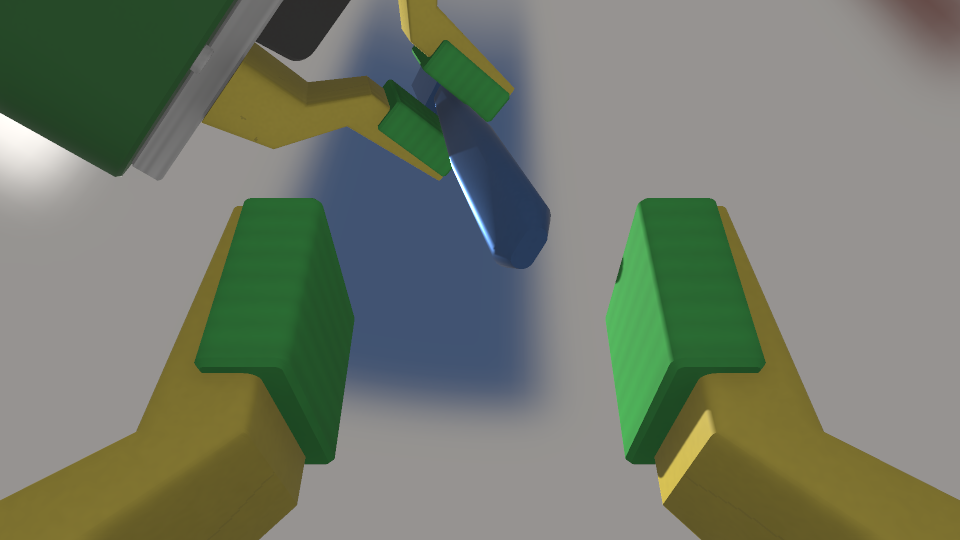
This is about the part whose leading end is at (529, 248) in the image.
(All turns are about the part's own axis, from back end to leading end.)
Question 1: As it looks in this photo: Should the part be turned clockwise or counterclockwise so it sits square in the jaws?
clockwise
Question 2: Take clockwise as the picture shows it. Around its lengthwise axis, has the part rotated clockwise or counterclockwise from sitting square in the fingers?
counterclockwise
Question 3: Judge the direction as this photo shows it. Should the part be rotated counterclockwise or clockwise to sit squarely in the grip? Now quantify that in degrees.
11 deg clockwise
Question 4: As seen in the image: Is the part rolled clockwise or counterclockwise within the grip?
counterclockwise
